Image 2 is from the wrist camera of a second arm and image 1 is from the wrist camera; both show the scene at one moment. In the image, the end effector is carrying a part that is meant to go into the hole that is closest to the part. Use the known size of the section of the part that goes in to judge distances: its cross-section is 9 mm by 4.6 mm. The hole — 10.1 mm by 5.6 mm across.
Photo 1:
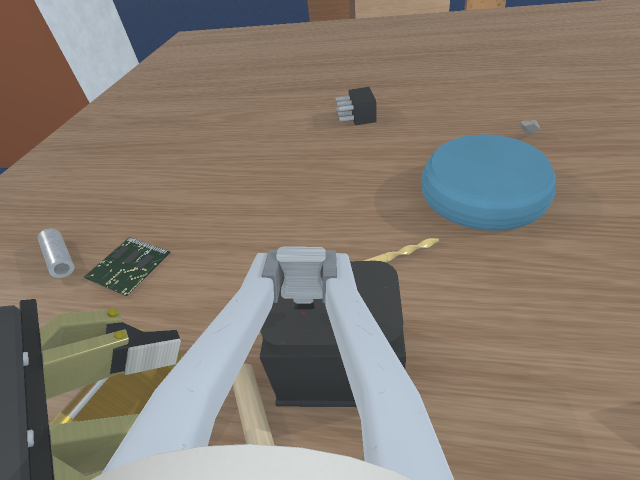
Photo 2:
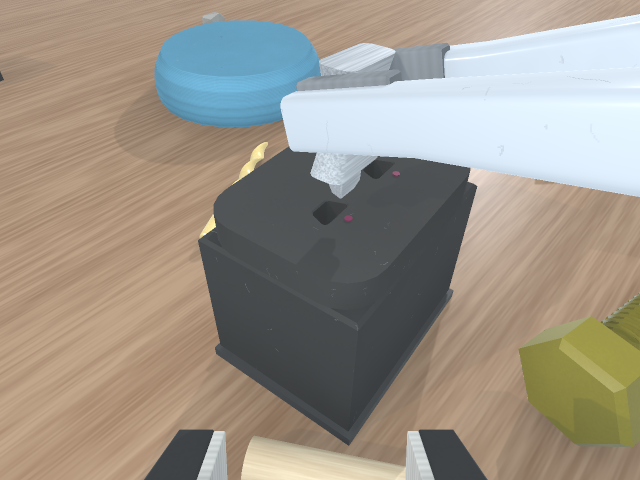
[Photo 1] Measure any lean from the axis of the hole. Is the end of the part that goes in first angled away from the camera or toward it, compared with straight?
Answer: away
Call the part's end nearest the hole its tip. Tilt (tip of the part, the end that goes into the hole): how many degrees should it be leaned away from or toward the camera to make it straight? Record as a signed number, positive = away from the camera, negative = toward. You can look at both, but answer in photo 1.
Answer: -2.2°
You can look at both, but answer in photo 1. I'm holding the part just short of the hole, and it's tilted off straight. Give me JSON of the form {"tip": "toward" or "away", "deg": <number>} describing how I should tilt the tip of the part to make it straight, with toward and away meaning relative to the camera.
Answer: {"tip": "toward", "deg": 2.2}
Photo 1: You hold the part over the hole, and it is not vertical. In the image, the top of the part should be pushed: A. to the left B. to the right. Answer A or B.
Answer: A
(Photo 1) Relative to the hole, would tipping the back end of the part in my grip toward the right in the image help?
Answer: No
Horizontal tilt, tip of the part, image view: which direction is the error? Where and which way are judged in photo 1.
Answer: Left
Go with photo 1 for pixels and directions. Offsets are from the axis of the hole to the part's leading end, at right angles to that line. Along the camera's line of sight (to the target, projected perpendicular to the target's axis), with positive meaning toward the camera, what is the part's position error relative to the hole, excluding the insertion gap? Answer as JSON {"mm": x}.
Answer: {"mm": 3.3}
